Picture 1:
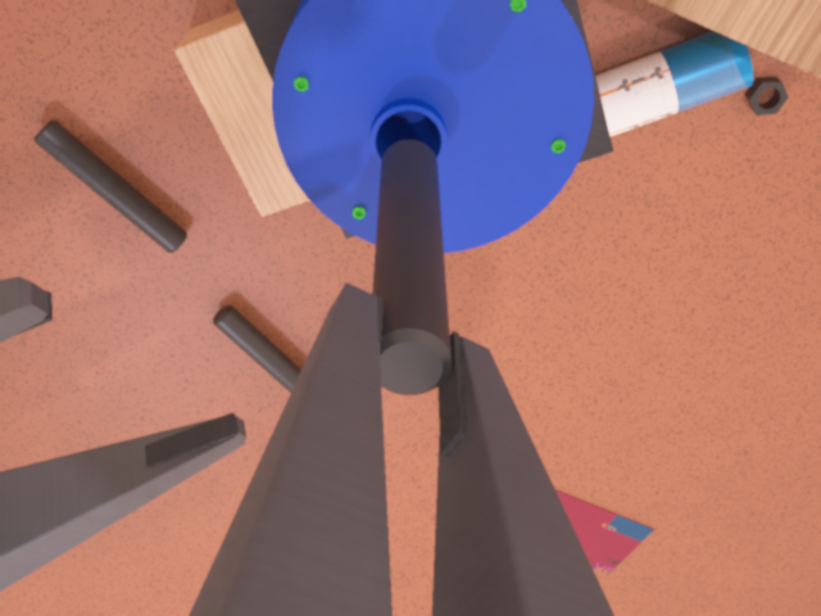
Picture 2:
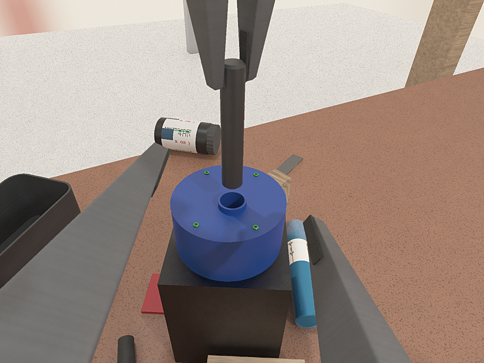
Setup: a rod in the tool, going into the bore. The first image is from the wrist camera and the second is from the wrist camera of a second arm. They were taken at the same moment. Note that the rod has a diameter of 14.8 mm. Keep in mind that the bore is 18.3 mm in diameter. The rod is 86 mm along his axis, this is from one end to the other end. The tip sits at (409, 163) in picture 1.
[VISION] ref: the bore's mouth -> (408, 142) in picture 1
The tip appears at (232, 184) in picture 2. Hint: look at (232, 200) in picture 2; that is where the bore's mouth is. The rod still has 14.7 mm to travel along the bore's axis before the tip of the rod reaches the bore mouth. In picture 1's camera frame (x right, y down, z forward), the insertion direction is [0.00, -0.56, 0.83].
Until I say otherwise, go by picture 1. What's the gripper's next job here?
It's lined up and straight, so guide it straight in.
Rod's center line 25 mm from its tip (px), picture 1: (409, 207)
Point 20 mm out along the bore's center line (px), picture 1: (408, 172)
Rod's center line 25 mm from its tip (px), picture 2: (232, 154)
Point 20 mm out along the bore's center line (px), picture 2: (232, 178)
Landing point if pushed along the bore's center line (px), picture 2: (232, 199)
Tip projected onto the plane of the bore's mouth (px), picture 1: (409, 141)
